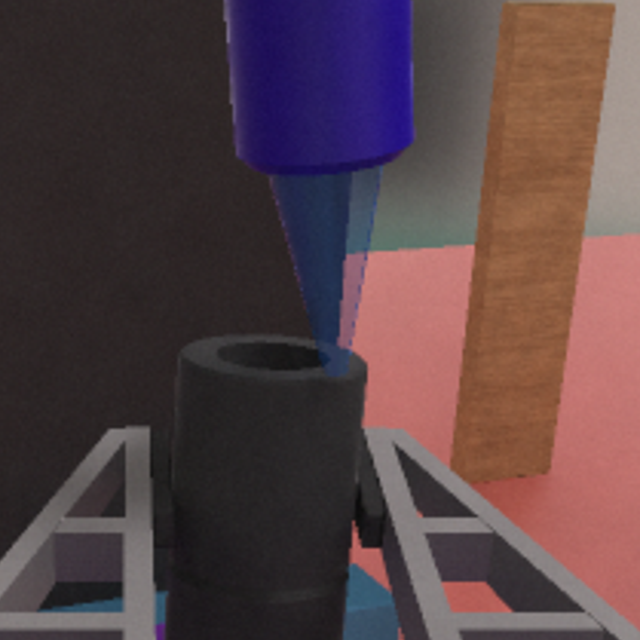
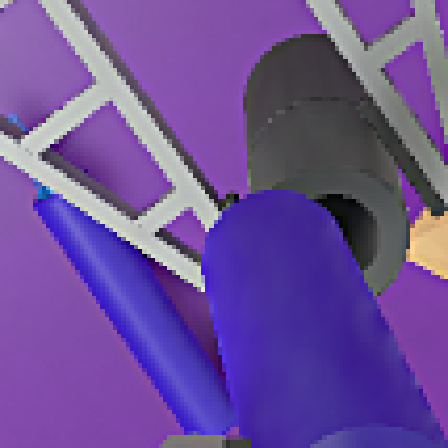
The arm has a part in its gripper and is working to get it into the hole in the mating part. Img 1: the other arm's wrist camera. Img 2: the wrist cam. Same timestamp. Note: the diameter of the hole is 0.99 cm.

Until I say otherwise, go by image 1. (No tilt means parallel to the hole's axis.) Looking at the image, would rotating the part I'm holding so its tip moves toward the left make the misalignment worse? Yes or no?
No

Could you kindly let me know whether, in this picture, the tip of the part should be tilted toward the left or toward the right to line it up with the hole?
The tip should be tilted toward the left.

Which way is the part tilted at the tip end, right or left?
Right

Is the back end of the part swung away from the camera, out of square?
No

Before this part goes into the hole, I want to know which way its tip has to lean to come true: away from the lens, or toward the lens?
Toward the lens

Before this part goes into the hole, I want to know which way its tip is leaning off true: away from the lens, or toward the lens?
Away from the lens

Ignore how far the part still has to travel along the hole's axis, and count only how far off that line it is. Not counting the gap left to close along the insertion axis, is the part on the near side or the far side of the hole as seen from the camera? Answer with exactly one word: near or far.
near

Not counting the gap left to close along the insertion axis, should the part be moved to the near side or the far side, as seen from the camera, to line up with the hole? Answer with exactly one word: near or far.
far

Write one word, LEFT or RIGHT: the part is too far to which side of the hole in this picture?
RIGHT

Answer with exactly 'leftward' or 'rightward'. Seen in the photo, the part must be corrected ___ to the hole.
leftward
